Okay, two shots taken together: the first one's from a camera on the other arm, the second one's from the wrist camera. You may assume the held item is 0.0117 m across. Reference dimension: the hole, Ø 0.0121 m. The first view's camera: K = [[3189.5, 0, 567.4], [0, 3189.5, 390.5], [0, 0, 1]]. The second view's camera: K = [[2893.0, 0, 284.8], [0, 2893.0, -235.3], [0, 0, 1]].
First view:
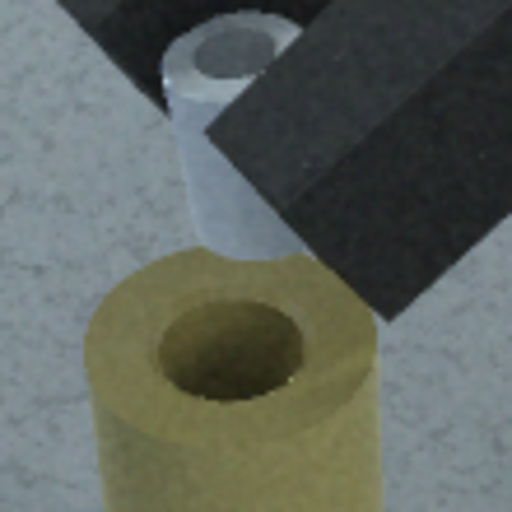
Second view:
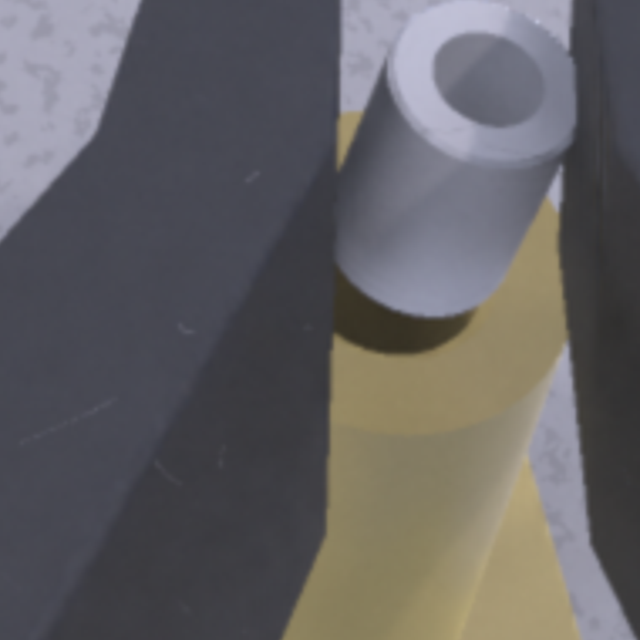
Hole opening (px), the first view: x=230, y=341
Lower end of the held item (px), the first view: x=266, y=214
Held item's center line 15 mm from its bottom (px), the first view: x=236, y=63
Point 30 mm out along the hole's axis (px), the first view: x=206, y=58
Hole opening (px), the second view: x=393, y=265
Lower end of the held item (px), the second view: x=418, y=232
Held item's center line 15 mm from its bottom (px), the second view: x=484, y=88
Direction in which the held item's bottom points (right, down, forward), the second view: [-0.22, 0.66, 0.72]
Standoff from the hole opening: 11.5 mm
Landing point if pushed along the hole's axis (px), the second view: x=392, y=327
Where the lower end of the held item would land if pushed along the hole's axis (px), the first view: x=274, y=317
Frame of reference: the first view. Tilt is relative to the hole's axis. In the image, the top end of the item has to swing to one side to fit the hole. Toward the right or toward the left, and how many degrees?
Toward the right, 5.6°
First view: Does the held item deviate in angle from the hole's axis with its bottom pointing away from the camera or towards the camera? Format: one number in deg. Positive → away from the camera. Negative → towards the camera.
-4.0
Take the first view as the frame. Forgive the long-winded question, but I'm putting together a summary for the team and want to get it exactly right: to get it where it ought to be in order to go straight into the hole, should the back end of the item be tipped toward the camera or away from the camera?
Toward
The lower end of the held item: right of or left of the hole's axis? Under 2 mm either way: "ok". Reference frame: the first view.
Right
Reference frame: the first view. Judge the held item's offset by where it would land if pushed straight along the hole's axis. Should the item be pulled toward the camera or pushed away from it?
pulled
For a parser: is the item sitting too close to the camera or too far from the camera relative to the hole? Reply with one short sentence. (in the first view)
It is too far from the camera.
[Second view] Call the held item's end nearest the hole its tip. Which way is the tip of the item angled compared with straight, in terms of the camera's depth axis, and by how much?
Toward the camera, 3.6°
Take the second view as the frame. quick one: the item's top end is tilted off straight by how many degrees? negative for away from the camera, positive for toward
-3.6°
